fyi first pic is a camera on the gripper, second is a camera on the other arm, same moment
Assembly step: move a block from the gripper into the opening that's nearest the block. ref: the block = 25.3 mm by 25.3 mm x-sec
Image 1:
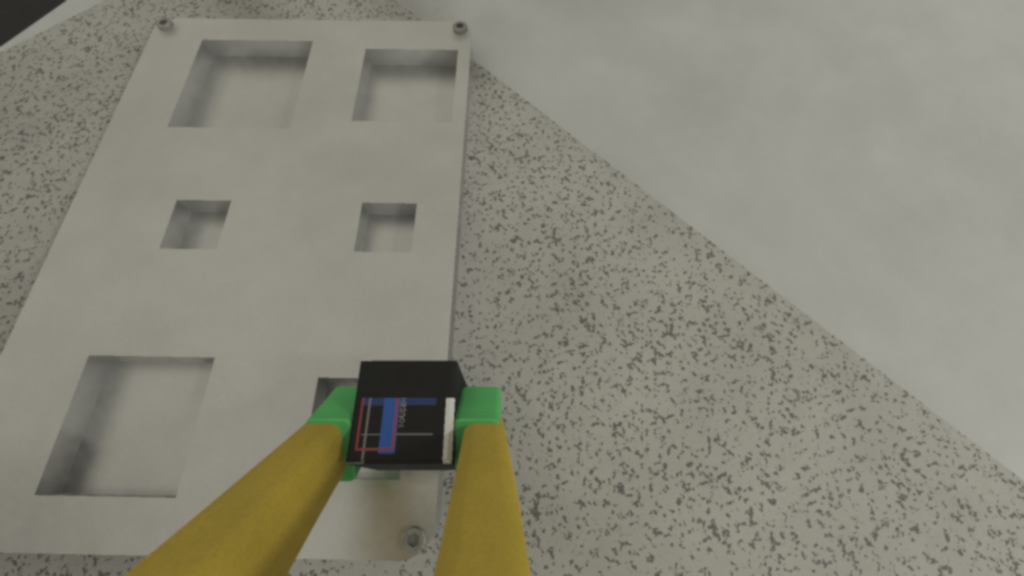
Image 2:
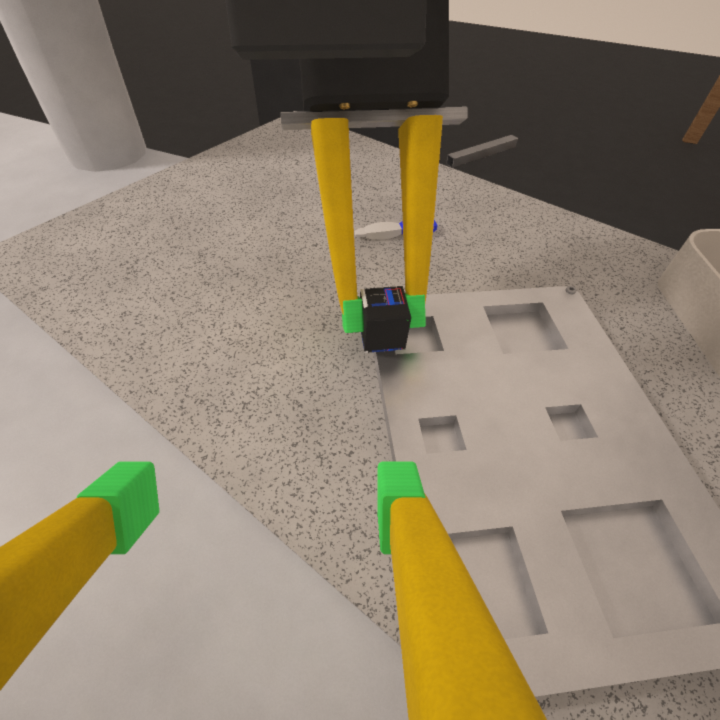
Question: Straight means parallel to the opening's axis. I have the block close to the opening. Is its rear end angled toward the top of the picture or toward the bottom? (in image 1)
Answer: Top
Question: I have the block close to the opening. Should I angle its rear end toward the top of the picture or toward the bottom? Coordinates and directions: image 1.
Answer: Bottom
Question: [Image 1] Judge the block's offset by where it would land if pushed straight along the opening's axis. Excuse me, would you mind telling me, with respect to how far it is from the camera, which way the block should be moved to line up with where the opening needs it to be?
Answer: Farther from the camera
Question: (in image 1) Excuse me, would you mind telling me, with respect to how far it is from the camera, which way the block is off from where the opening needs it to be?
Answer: Too near the camera
